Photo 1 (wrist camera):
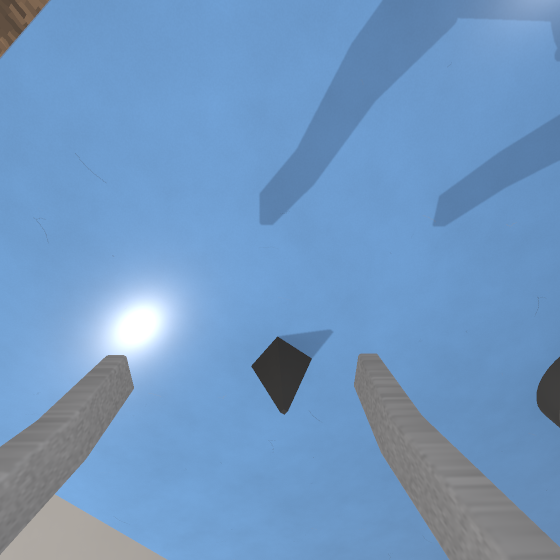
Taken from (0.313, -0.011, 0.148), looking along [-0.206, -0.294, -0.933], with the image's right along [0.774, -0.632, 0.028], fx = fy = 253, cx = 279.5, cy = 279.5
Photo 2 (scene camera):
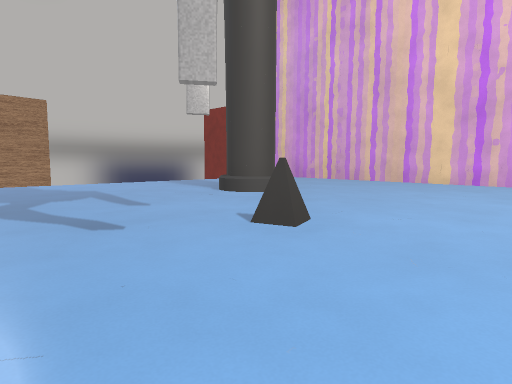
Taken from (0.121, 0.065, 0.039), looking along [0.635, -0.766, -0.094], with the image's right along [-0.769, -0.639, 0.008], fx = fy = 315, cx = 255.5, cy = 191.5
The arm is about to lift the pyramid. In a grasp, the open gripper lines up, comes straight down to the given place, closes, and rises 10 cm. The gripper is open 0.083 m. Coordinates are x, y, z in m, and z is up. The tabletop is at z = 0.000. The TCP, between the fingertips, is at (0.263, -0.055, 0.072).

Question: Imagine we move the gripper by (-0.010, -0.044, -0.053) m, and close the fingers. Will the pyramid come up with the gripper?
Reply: No.
